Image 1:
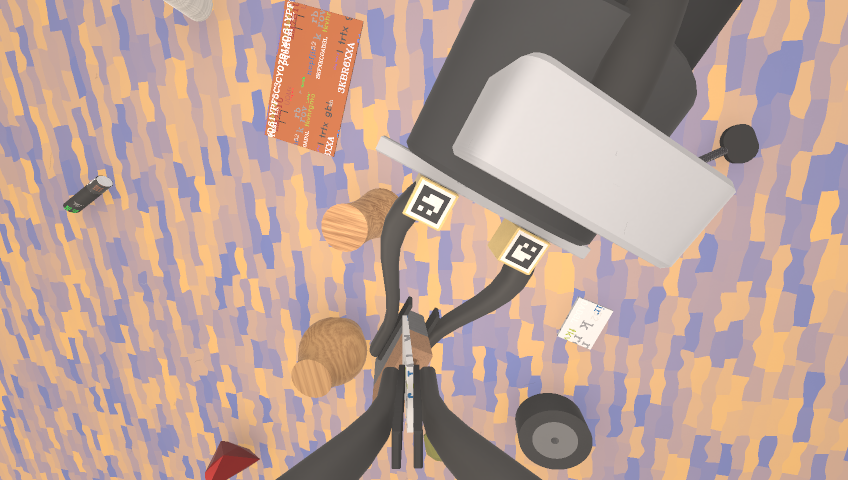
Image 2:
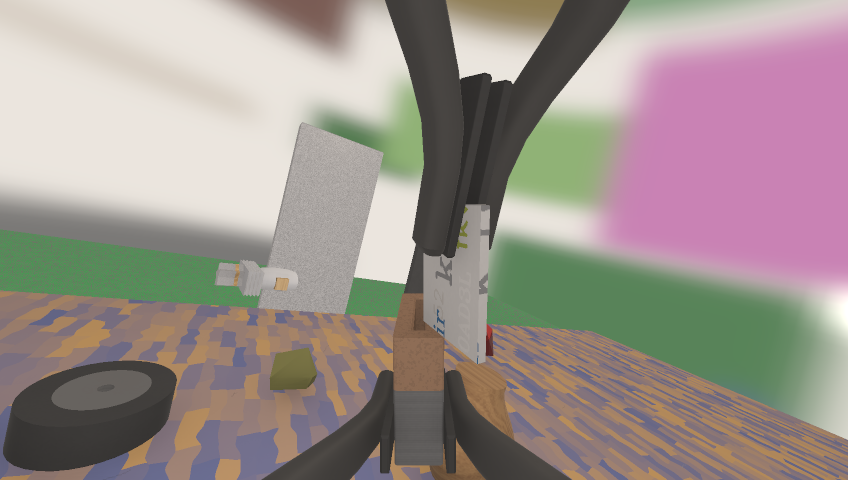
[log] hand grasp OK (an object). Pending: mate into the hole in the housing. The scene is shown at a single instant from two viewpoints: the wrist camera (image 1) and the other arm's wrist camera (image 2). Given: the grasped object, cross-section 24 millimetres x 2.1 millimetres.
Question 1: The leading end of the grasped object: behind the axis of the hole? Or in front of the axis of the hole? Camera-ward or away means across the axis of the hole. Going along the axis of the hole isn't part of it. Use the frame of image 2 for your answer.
In front
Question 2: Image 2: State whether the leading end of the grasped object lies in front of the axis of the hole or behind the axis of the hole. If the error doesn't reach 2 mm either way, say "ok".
In front
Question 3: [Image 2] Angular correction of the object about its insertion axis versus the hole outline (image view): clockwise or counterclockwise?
clockwise
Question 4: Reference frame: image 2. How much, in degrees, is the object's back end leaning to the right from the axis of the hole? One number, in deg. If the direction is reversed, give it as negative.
0
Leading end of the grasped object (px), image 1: (405, 342)
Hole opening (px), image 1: (401, 383)
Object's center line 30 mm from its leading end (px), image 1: (409, 395)
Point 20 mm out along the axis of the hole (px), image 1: (404, 421)
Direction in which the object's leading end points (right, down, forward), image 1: [-0.11, -0.23, 0.97]
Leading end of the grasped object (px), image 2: (450, 339)
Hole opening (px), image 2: (419, 311)
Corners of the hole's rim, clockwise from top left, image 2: (415, 297), (424, 297), (424, 329), (413, 329)
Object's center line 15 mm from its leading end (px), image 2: (450, 277)
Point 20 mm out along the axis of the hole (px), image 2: (419, 245)
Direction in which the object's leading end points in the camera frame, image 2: [0.00, 0.99, 0.13]
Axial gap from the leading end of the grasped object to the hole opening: 0 mm
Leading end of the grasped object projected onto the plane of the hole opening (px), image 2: (450, 339)
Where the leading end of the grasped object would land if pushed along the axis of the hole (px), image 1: (405, 341)
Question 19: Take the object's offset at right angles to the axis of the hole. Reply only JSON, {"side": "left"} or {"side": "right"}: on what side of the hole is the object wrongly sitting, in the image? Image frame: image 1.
{"side": "right"}
